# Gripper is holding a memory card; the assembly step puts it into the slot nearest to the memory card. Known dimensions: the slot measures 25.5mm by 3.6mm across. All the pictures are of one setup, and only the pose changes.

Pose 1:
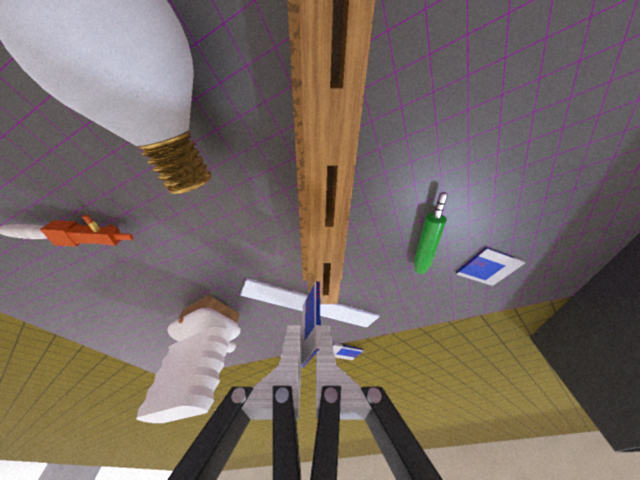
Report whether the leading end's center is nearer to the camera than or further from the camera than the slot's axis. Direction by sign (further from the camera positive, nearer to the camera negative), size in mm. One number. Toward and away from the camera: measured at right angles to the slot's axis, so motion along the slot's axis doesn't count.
9.0
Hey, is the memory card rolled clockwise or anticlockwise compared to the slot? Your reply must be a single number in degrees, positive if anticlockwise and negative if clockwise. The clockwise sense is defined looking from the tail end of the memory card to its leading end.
-18
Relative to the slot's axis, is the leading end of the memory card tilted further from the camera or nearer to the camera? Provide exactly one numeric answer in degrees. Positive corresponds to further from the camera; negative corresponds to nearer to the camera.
-3
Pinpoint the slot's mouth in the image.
(326, 280)

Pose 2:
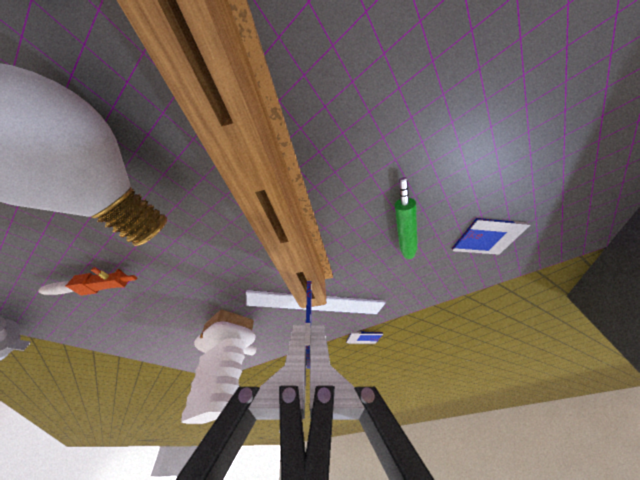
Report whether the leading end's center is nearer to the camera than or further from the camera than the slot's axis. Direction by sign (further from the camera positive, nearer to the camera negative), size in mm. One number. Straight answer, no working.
5.2
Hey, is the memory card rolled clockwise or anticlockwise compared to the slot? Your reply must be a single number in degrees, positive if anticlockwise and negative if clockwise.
-14
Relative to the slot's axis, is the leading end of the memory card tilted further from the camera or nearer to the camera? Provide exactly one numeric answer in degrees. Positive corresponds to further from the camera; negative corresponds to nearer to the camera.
4
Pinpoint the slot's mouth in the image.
(306, 286)

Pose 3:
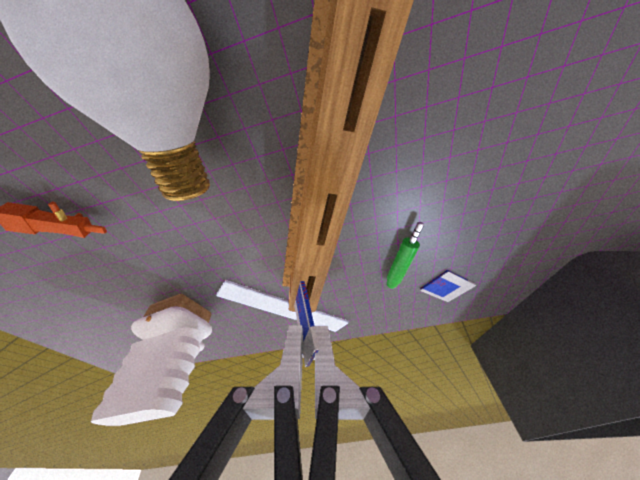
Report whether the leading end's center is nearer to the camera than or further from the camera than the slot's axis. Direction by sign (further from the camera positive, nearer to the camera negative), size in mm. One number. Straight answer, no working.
-1.7
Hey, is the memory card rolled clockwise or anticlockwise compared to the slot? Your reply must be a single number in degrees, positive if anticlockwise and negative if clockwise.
-1
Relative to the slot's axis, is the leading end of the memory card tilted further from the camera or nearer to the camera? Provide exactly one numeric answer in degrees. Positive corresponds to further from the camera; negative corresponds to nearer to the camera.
-6
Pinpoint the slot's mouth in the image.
(308, 291)

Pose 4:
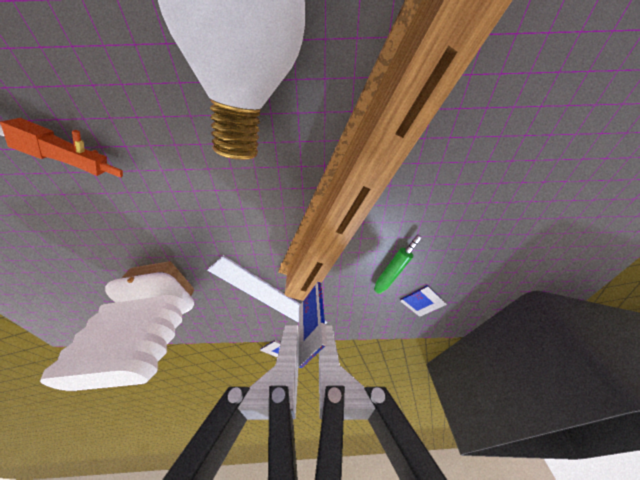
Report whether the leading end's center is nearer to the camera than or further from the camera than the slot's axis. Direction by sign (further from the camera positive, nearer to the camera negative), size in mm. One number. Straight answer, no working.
2.4
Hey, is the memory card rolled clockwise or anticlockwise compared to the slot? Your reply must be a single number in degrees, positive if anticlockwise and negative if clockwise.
-3
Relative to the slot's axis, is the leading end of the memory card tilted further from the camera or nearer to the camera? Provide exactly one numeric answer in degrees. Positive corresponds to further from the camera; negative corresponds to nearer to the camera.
-1
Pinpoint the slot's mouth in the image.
(311, 277)

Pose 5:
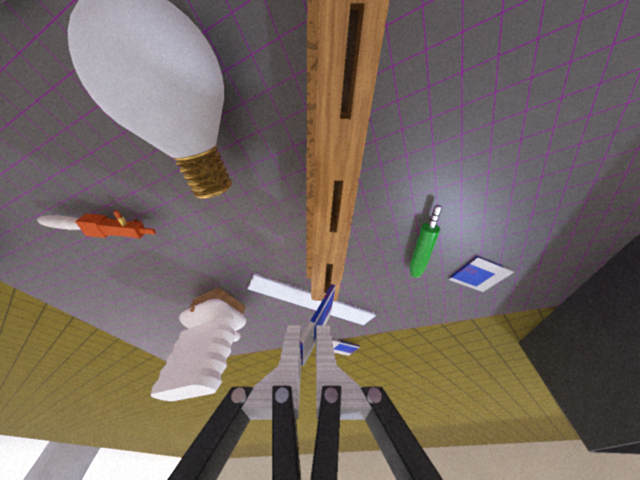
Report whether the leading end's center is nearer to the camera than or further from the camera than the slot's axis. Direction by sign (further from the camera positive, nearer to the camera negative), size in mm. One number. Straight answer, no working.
1.7
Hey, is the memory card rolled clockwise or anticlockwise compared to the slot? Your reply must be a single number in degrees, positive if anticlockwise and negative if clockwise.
0
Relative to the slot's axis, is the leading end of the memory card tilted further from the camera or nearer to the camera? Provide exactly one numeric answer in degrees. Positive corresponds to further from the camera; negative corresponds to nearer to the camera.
3
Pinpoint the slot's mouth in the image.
(328, 279)
